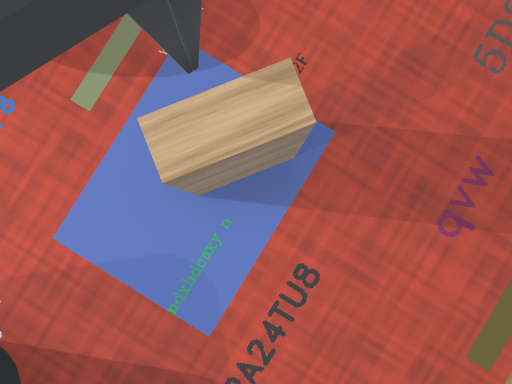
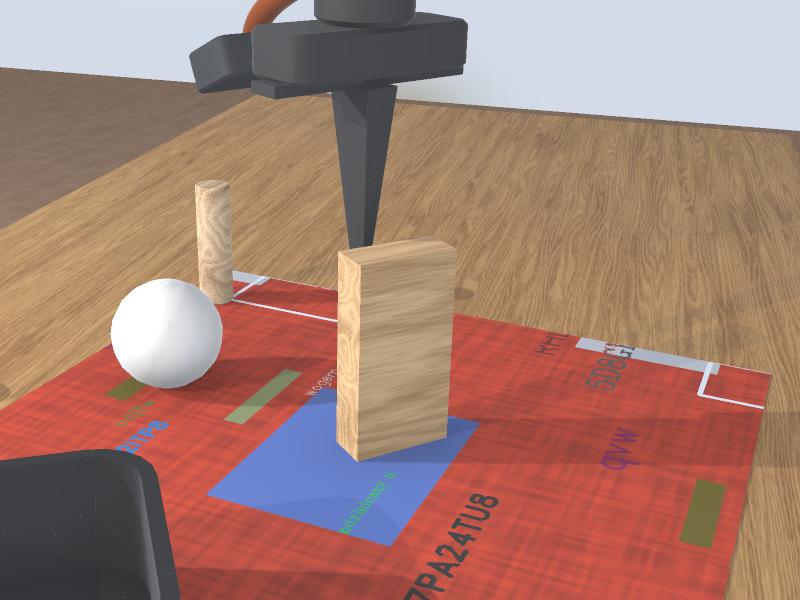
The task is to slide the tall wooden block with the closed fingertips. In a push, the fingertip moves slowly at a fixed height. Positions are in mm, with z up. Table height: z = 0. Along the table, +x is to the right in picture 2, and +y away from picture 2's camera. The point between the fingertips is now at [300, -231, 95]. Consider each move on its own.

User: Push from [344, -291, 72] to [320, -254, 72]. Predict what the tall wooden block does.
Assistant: It starts to tip over.

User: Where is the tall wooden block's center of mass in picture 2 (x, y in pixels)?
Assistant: [394, 348]

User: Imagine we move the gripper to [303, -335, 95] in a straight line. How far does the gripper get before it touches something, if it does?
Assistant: About 13 mm
